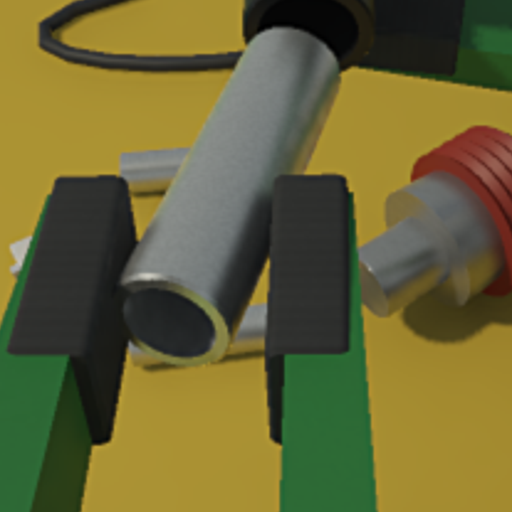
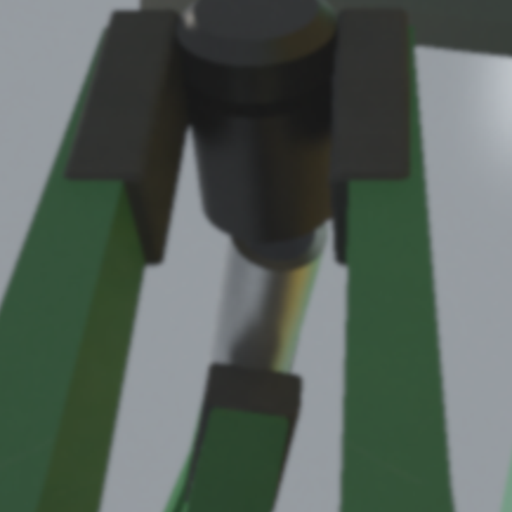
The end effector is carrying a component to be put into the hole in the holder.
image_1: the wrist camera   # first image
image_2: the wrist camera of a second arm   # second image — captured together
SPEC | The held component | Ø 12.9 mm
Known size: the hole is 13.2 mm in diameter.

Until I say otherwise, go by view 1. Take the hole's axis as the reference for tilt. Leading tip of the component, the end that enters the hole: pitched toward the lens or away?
Away

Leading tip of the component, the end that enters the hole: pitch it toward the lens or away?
Toward the lens

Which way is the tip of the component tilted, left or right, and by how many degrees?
Right, 14 degrees

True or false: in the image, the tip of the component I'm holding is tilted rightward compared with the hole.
True

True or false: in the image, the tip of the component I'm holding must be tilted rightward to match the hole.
False

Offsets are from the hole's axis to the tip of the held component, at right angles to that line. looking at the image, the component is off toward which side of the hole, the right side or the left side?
the left side

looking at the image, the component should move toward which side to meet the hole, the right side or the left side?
the right side
